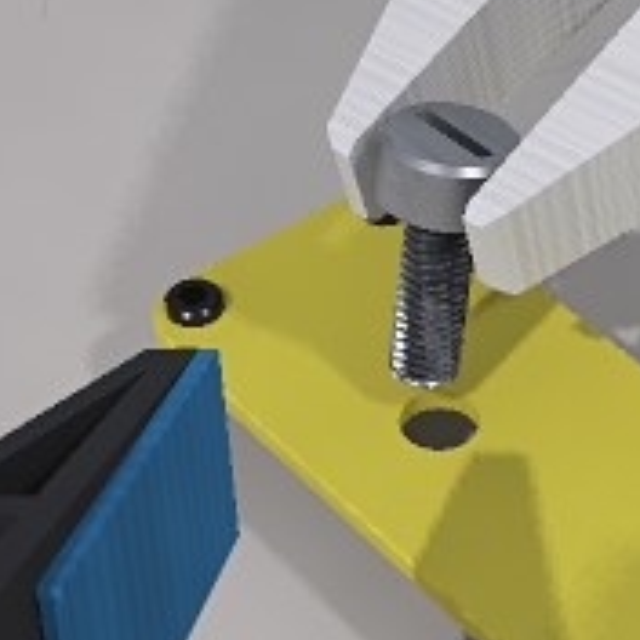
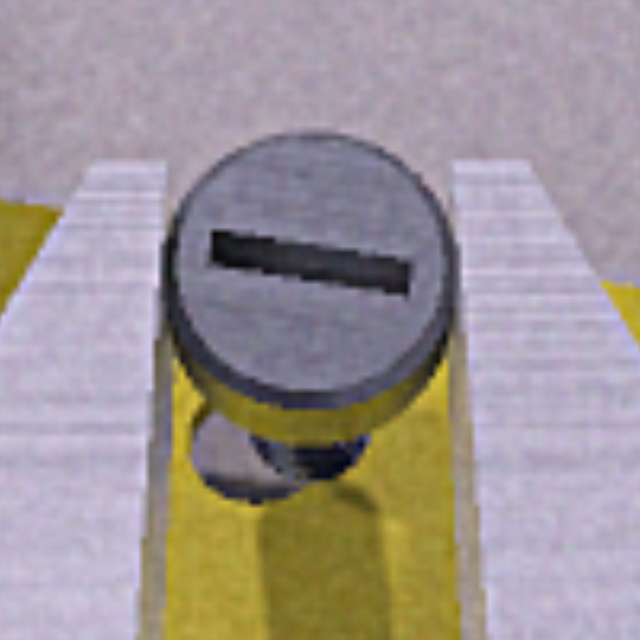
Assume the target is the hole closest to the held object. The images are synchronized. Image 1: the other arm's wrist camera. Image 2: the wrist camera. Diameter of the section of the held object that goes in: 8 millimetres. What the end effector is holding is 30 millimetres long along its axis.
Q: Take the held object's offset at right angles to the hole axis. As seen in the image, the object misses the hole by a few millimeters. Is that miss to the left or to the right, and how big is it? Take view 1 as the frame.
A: To the left, 2 mm
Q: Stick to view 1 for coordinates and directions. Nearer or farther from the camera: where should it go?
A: nearer
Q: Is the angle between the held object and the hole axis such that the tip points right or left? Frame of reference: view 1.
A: left
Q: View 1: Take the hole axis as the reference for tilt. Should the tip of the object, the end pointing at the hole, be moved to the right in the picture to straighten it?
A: Yes
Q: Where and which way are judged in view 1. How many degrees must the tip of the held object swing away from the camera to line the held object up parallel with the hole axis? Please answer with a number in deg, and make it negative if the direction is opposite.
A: +9
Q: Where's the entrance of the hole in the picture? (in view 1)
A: (439, 420)
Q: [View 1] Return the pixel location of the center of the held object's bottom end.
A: (423, 368)
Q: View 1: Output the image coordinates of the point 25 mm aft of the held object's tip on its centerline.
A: (448, 175)
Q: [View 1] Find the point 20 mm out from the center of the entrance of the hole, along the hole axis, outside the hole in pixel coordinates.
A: (438, 289)
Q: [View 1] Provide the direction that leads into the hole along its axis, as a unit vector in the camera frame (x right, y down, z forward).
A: [-0.08, 0.71, 0.69]
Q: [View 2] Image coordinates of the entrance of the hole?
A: (257, 439)
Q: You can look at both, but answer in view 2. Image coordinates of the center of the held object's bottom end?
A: (311, 423)
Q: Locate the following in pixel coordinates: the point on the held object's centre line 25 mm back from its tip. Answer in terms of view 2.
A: (310, 294)
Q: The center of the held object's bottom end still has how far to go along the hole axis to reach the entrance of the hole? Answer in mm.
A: 5 mm
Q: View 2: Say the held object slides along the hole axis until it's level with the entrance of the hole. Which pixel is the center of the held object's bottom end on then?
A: (312, 458)
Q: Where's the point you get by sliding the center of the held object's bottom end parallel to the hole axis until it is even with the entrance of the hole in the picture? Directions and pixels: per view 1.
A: (423, 399)
